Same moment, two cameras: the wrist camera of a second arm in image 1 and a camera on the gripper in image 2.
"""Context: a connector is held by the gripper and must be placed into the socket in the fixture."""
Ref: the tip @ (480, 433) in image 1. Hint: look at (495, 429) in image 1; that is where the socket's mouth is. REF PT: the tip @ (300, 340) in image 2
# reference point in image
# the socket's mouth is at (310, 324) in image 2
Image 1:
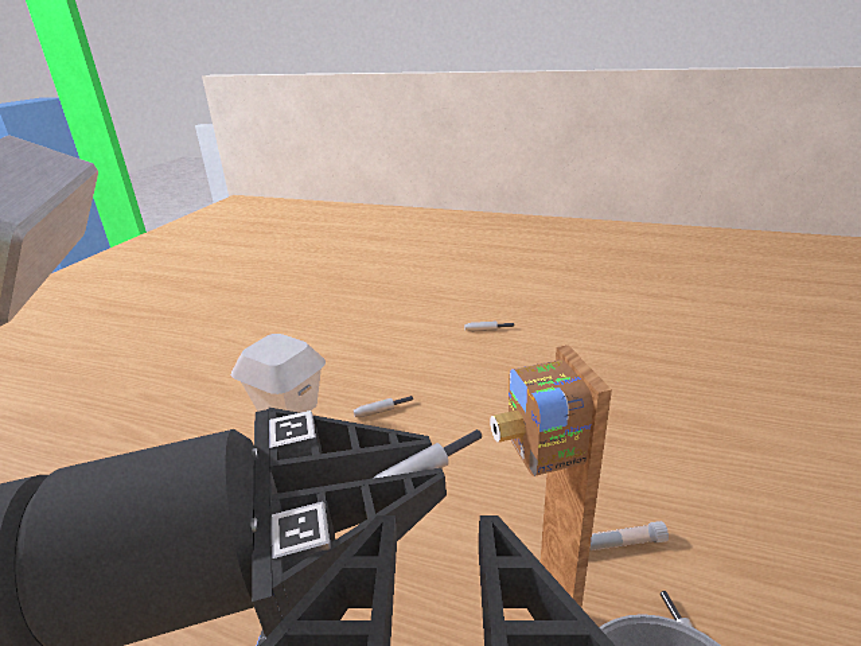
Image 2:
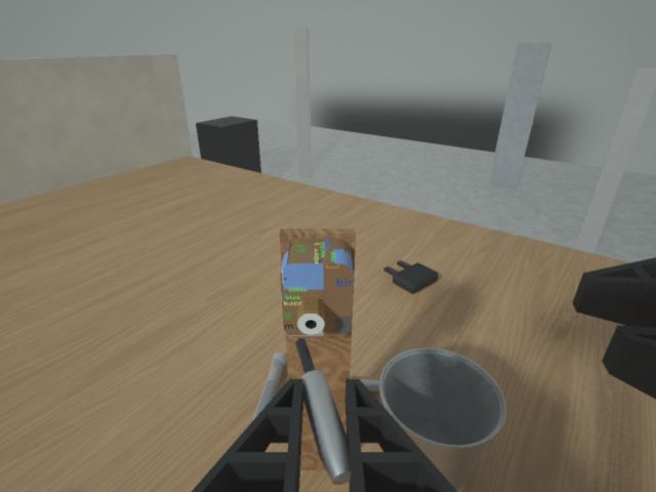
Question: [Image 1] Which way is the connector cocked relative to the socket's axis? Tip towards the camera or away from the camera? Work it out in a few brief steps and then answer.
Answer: If it were straight, the connector would be seen about 75° from end-on
It's seen about 67° from end-on
Its tail end leans 75 - 67 = 8° towards the camera, so its tip points away from the camera
Final answer: away

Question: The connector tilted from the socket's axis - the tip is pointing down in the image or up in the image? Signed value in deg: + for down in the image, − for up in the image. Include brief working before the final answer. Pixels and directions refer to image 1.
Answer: Tip at (480, 433)
30 mm back along its center line: (415, 468)
If it were straight, that would be at (406, 449)
The difference has a component of 20.3 px down in the image
At about 2.71 px/mm, that's 20.3 / 2.71 = 7.5 mm
Its tail end leans asin(7.5 / 30) = 14° that way, so its tip points up in the image
Final answer: -14

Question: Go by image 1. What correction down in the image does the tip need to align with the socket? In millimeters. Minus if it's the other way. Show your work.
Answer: Tip at (480, 433), socket at (495, 429)
Gap along the axis ≈ 4.7 mm
Pushed straight in, it lands at (491, 430)
Its miss has a component of 1.0 px down in the image
Scale that way ≈ 2.6 px/mm
Offset = 1.0 / 2.6 = 0.4 mm
Final answer: -0.4

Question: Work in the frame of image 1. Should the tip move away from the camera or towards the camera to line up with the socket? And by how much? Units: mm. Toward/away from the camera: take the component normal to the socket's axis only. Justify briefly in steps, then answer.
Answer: Image 1: tip at (480, 433), socket at (495, 429)
Image 2: tip at (300, 340), socket at (310, 324)
Let g be the gap along the axis, d the offset away from image 1's camera, and s the offset downward in image 1
s ≈ 0.4 mm
In image 1 it looks 6.1 mm out along the axis: 0.96 g + 0.28 d = 6.1
In image 2 it looks -3.7 mm across the axis (right is positive): -0.71 d + 0.71 s = -3.7
Solving: g = 4.7 mm, d = 5.6 mm
Final answer: towards, 5.6 mm
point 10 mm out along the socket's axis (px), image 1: (470, 434)
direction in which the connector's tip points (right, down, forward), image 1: [0.84, -0.36, 0.41]
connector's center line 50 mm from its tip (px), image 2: (342, 475)
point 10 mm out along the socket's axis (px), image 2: (310, 342)
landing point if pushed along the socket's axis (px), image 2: (300, 332)

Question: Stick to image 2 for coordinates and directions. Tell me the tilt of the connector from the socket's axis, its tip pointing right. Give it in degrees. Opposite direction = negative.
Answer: -16

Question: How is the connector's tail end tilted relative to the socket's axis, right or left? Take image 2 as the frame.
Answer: right

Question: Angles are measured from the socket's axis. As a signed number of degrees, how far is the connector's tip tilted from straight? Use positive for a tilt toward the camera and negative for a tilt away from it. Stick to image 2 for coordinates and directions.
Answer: +4°

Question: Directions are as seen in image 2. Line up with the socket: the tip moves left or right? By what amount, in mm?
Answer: right, 3.6 mm

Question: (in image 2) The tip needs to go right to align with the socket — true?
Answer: yes
